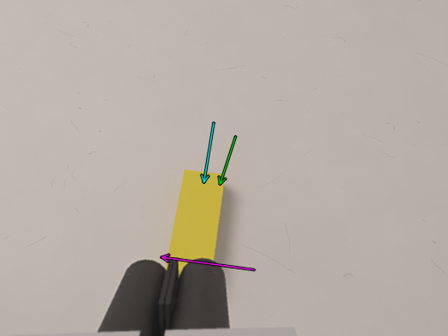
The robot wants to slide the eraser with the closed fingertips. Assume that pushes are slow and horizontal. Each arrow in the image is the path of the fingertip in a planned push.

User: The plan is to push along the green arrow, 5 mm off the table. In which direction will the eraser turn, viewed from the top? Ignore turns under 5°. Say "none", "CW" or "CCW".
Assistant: none
